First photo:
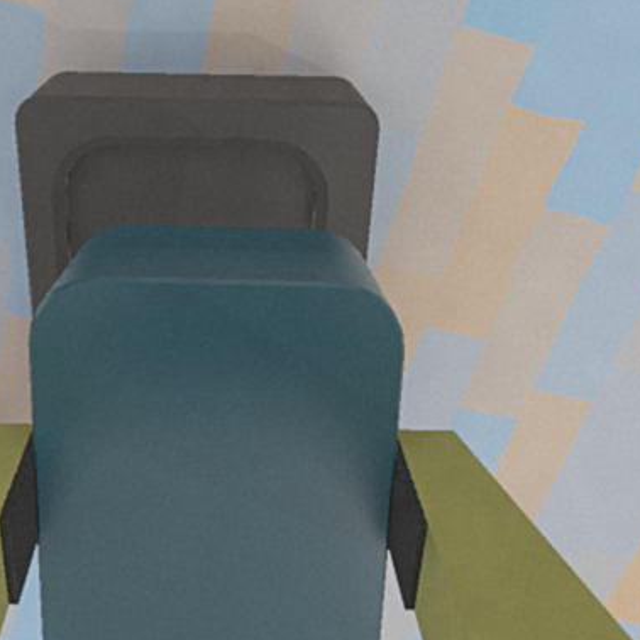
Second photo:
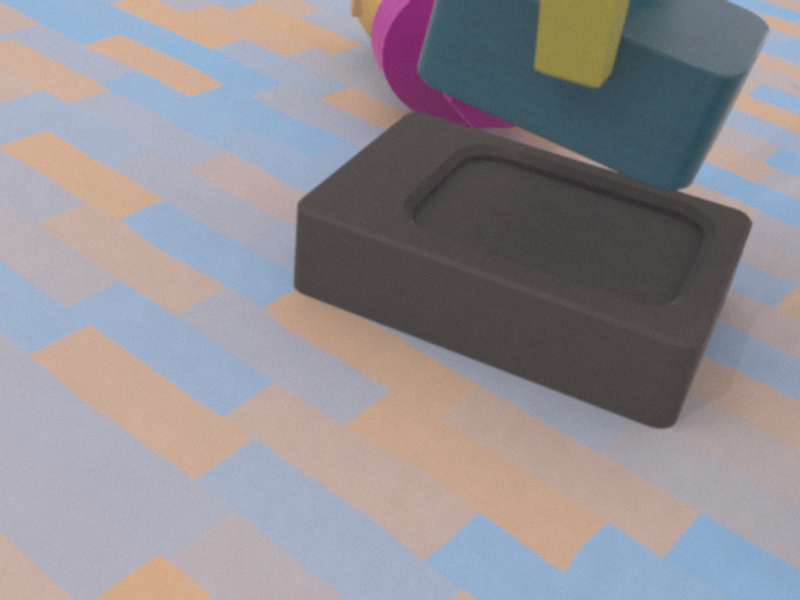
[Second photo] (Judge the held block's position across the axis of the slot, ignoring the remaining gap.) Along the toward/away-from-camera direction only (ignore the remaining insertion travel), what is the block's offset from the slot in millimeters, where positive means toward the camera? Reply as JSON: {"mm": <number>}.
{"mm": 4.8}

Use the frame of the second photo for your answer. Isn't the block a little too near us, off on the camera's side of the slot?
Yes

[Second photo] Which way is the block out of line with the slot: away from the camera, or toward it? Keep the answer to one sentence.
It is out of line toward the camera.

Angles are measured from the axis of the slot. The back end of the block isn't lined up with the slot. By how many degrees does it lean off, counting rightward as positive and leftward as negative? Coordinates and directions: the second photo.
+8°

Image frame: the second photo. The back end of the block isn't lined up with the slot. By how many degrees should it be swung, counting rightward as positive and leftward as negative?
-8°

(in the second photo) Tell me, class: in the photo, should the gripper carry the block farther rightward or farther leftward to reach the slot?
It should carry it farther rightward.

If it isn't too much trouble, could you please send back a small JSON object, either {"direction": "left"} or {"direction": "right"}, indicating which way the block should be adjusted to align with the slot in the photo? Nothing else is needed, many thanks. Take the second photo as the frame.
{"direction": "right"}
